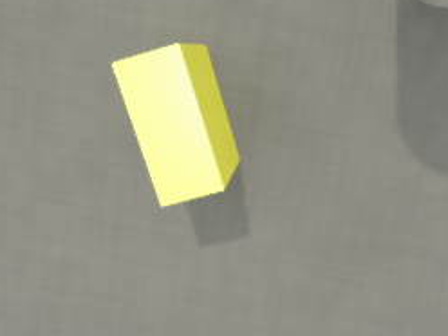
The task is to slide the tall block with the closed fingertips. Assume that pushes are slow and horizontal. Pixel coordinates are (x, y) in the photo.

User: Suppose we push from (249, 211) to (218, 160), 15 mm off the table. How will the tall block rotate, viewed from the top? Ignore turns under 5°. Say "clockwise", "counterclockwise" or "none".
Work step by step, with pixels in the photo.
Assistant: In the photo, it goes mostly up.
The center of mass is at (185, 118). Projected to the push's height, it's at (192, 114).
The push's line passes through the center of mass.
Pushing up, through the center of mass, slides it with almost no turn.
Answer: none
